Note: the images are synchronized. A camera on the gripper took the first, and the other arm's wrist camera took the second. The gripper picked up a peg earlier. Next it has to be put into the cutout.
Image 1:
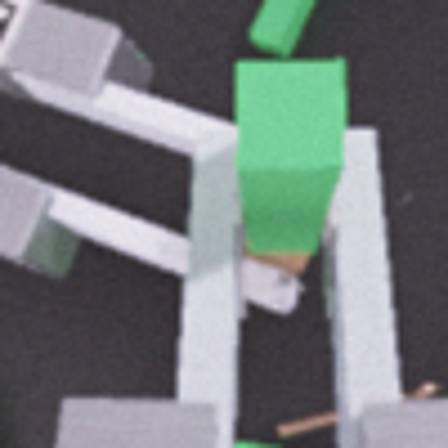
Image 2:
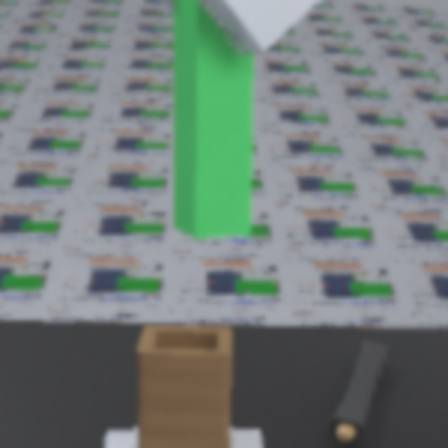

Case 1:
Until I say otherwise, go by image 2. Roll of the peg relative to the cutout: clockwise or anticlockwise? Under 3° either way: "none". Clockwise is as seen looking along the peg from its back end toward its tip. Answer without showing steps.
anticlockwise
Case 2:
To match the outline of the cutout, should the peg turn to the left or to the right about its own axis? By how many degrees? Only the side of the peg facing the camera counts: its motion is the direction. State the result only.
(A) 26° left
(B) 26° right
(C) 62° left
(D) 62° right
A
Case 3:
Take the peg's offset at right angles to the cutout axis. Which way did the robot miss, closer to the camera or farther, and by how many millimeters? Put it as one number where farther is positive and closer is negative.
+1.8 mm
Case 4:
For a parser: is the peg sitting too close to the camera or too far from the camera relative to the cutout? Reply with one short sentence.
It is too far from the camera.
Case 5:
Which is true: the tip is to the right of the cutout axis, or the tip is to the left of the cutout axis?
right
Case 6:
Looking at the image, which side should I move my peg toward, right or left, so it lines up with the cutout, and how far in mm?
Left, 4.2 mm
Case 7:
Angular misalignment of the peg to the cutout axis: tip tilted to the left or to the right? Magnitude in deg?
0°
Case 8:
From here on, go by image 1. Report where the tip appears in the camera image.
(282, 221)
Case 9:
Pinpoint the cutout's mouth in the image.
(279, 208)
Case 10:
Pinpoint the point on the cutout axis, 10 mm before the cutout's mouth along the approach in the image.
(280, 201)
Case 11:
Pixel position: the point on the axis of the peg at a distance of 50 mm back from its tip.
(285, 173)
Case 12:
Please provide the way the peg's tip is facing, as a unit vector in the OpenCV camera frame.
[0.04, 0.32, 0.95]
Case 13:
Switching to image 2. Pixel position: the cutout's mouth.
(186, 339)
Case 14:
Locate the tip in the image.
(210, 231)
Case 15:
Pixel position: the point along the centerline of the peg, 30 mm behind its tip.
(212, 64)
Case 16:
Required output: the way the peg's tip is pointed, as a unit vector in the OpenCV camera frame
[0.00, 0.96, 0.27]
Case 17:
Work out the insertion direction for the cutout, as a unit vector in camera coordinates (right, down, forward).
[0.00, 0.97, 0.25]
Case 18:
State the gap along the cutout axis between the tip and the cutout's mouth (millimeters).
19.9 mm
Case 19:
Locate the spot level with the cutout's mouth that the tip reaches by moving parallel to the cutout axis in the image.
(209, 336)
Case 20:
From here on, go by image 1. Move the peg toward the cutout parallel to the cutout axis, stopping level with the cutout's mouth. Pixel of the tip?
(279, 233)
